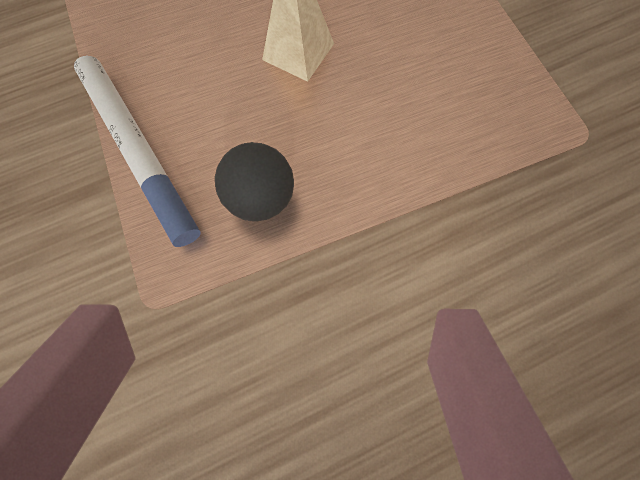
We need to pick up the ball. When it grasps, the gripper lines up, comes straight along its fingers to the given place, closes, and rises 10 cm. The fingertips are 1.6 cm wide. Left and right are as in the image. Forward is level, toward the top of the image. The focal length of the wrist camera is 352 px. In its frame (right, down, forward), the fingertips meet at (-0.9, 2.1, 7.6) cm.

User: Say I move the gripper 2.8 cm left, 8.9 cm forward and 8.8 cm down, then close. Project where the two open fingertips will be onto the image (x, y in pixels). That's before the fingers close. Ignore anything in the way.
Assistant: (190, 164) and (315, 165)

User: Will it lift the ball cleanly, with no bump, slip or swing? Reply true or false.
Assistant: true
